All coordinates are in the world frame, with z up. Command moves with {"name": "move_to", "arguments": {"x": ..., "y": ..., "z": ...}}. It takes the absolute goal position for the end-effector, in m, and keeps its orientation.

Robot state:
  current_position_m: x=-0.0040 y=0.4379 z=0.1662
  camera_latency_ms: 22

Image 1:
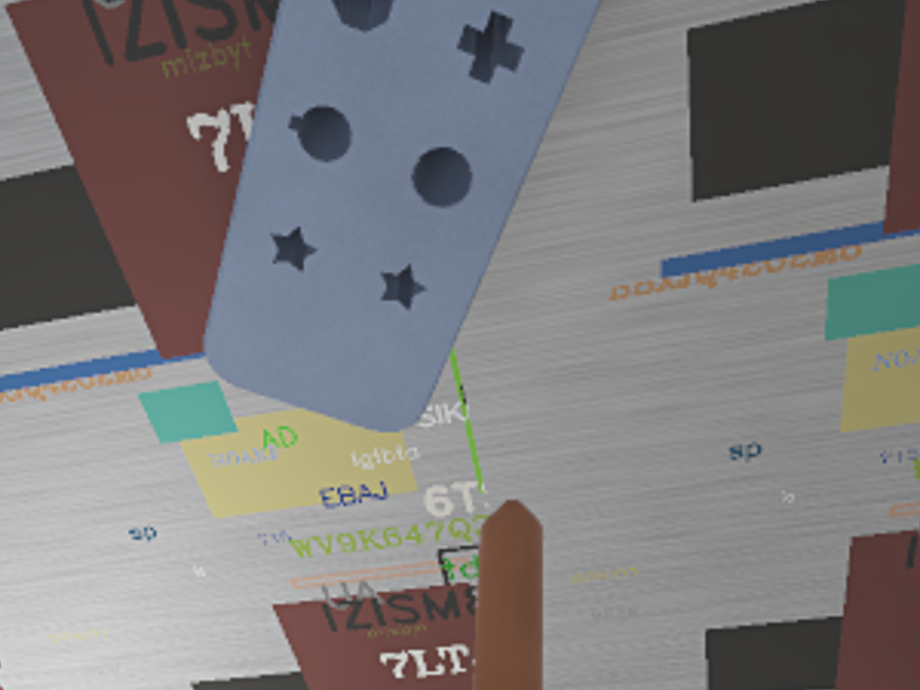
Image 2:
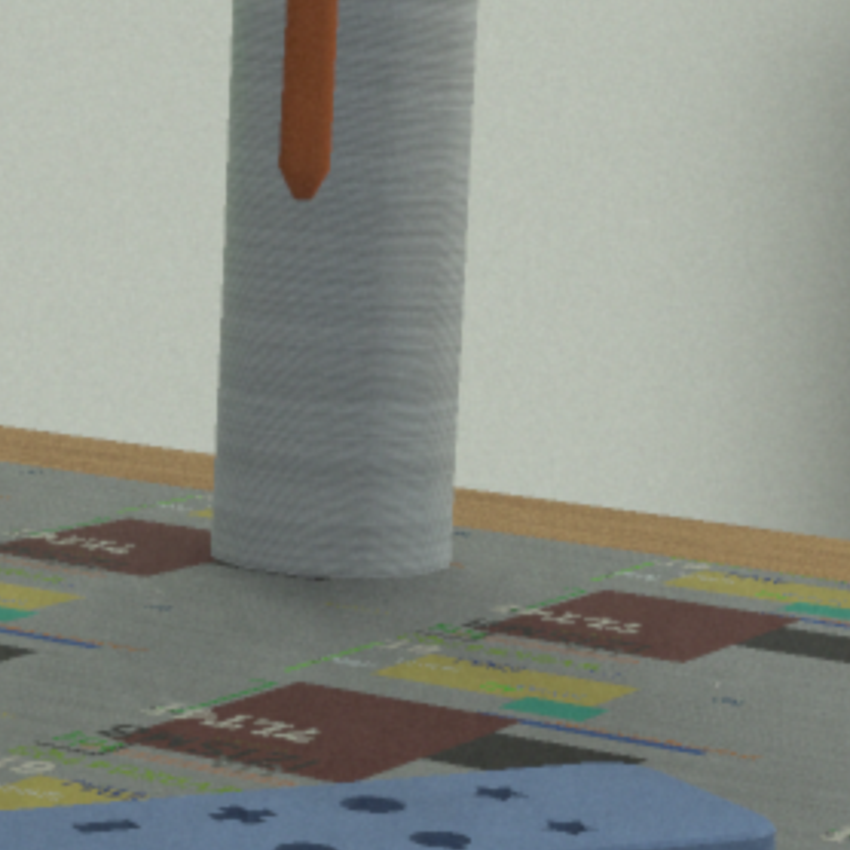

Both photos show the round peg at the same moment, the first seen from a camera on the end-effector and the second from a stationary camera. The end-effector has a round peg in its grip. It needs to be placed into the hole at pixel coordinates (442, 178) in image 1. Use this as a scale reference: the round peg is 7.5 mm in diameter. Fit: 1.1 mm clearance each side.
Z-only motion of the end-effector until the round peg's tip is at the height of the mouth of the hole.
{"name": "move_to", "arguments": {"x": -0.0040, "y": 0.4379, "z": 0.0791}}

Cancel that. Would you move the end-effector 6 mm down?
{"name": "move_to", "arguments": {"x": -0.0040, "y": 0.4379, "z": 0.1602}}
